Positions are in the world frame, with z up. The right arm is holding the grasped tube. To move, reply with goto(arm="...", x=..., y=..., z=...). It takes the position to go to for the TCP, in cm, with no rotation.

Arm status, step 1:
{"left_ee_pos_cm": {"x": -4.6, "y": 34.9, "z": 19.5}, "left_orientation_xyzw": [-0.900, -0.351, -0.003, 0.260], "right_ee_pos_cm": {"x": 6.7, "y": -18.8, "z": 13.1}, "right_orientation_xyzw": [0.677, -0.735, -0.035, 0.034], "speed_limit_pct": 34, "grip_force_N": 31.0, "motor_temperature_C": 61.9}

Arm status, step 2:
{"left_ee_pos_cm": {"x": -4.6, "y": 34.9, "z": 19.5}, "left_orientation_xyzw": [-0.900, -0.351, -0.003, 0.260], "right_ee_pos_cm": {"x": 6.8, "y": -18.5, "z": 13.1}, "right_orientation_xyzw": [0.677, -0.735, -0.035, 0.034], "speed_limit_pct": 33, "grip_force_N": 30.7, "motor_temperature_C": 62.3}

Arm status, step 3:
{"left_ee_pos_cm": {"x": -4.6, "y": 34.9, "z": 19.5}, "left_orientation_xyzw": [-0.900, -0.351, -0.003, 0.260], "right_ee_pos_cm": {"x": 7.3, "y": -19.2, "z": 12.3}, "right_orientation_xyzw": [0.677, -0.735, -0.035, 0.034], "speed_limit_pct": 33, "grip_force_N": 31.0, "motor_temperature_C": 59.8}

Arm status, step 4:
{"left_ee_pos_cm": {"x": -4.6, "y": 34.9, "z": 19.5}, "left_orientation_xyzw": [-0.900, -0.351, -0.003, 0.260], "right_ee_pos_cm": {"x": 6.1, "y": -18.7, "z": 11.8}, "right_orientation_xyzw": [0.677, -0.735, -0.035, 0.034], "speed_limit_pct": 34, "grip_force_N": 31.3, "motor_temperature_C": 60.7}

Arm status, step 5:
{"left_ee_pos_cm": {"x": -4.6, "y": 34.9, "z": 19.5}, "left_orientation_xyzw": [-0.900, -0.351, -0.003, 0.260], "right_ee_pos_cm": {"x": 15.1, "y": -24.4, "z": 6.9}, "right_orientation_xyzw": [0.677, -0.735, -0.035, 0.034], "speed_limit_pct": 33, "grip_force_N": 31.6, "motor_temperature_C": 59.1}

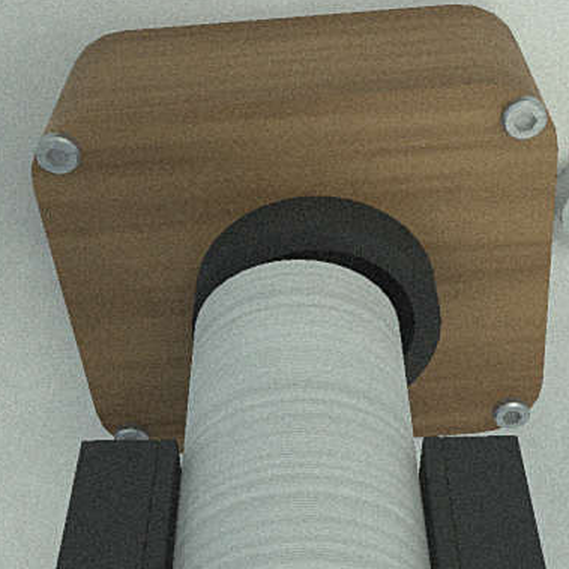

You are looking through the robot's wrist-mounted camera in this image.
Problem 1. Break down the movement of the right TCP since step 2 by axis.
{"x": 8.3, "y": -5.9, "z": -6.2}
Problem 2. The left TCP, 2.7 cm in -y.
goto(arm="left", x=-4.6, y=32.2, z=19.5)
